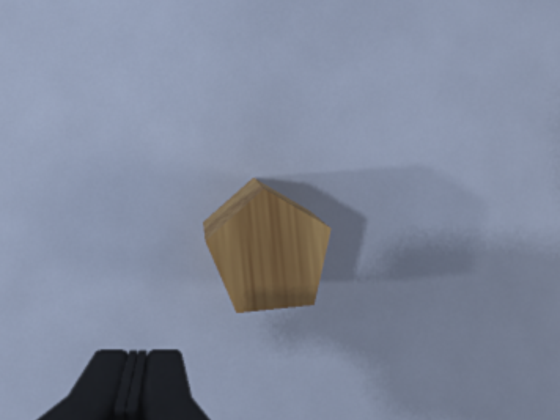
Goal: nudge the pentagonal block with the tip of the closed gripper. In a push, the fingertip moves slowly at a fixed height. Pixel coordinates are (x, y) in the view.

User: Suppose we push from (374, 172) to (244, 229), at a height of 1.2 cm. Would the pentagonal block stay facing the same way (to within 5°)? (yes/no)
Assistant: no

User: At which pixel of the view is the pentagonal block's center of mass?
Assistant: (264, 244)

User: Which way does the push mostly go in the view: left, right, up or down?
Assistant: left
